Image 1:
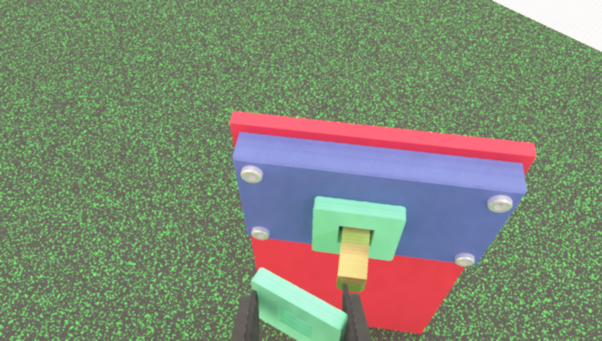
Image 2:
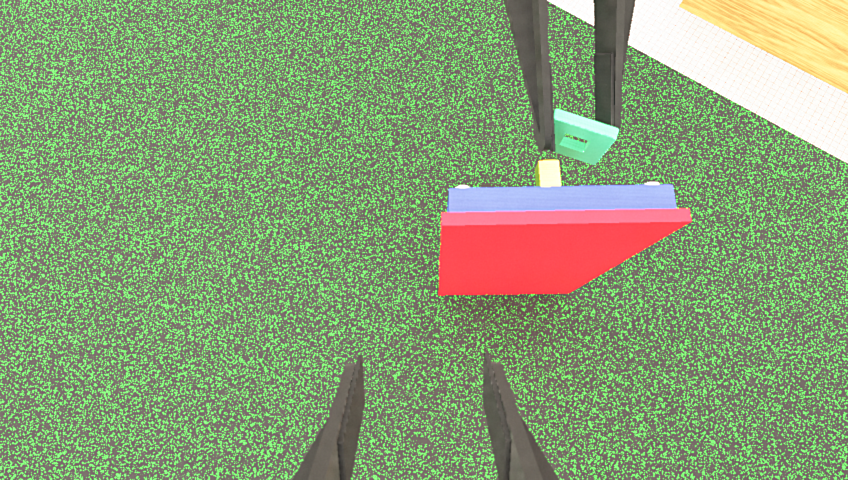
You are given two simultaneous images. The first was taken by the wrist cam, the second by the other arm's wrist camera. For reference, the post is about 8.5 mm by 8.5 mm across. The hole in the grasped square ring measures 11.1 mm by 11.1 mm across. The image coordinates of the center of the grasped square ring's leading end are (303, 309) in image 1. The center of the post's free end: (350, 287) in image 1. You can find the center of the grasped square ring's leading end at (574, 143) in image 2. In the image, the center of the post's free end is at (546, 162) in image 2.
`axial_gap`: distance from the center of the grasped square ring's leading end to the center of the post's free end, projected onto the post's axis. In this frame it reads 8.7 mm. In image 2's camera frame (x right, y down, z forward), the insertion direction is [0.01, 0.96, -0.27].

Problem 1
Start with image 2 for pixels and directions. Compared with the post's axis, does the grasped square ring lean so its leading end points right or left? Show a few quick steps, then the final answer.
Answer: Leading end at (574, 143)
10 mm back along its center line: (581, 123)
If it were straight, that would be at (572, 122)
The difference has a component of 8.6 px right
At about 2.38 px/mm, that's 8.6 / 2.38 = 3.6 mm
Its rear end leans asin(3.6 / 10) = 21° that way, so its leading end points left
Final answer: left

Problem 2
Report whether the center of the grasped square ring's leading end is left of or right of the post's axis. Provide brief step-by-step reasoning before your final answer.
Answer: Leading end at (574, 143), post at (546, 162)
Gap along the axis ≈ 8.7 mm
Pushed straight on, it lands at (576, 161)
Its miss has a component of 30.4 px right
Scale that way ≈ 2.4 px/mm
Offset = 30.4 / 2.4 = 12.7 mm
Final answer: right

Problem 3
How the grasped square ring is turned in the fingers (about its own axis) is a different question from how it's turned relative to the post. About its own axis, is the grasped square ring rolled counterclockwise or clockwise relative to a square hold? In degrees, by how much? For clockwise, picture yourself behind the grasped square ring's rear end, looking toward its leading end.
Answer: 1° clockwise
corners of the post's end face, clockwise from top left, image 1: (341, 282), (361, 284), (359, 292), (340, 289)
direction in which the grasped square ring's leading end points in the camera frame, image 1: [0.50, -0.68, 0.53]
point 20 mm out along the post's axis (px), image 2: (542, 121)
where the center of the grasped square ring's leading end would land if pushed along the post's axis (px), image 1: (307, 281)
